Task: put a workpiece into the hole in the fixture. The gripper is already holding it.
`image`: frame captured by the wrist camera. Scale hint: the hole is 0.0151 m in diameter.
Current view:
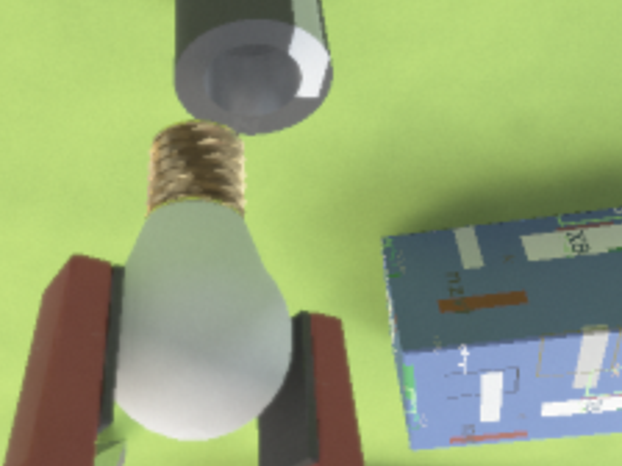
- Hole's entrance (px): (253, 81)
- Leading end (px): (197, 146)
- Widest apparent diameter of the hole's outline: 98 px
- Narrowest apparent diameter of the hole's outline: 71 px
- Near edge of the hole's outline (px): (252, 43)
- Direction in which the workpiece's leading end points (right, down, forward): [0.02, -0.79, 0.61]
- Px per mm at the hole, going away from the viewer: 4.8
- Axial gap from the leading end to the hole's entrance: 11.4 mm
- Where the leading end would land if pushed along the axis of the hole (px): (196, 92)

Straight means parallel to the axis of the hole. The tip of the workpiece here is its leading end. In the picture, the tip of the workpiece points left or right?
right

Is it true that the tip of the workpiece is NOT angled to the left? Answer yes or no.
yes

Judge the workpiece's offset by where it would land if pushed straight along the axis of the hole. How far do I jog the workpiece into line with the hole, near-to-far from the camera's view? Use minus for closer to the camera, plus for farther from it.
-1.9 mm

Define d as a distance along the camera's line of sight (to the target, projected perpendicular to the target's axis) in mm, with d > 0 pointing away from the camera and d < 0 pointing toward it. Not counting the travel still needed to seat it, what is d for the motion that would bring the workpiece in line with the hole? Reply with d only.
-1.9

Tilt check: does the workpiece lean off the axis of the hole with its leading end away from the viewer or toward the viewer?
Toward

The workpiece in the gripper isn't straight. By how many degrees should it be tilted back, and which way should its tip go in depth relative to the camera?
6°, tip away from the camera
